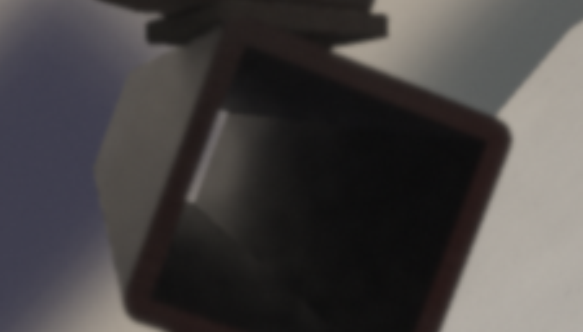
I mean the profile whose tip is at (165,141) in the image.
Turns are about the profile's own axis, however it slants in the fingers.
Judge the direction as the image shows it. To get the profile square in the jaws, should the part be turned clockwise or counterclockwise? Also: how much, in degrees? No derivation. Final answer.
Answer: Counterclockwise, 21°
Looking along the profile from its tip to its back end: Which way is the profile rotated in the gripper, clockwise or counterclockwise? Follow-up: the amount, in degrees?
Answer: Counterclockwise, 21°
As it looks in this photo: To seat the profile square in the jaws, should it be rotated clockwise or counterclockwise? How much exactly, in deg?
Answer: Counterclockwise, 21°
